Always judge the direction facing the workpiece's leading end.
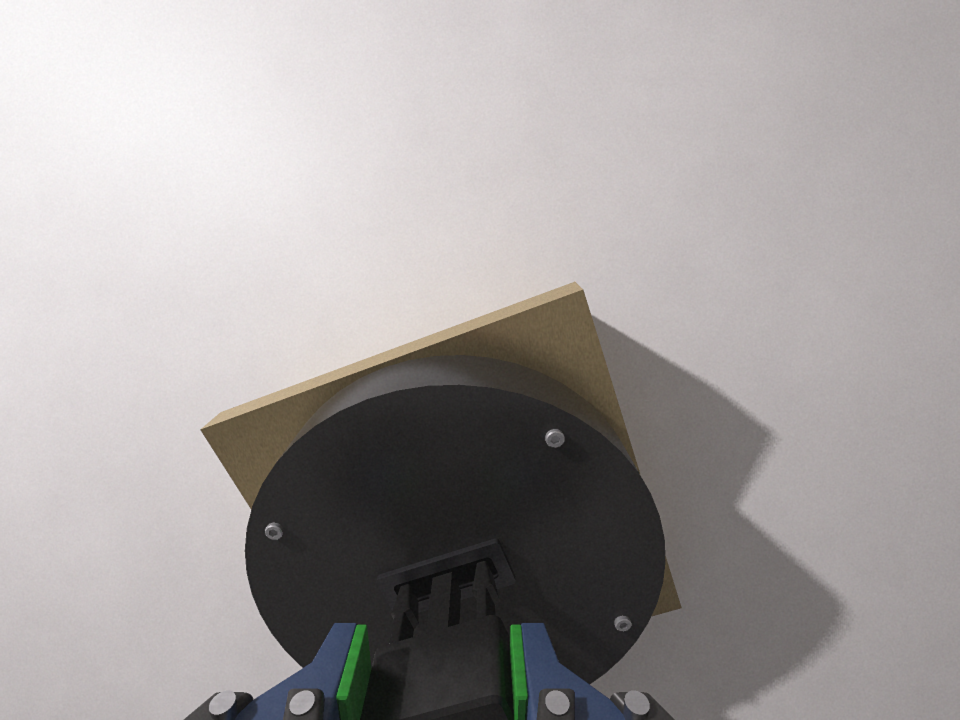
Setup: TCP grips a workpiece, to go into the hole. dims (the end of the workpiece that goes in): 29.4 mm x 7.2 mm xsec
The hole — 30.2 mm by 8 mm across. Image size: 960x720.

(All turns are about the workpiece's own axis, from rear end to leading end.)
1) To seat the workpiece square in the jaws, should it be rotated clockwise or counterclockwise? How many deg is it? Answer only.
counterclockwise, 20.7°
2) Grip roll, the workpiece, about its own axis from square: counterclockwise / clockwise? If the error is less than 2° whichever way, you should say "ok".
clockwise
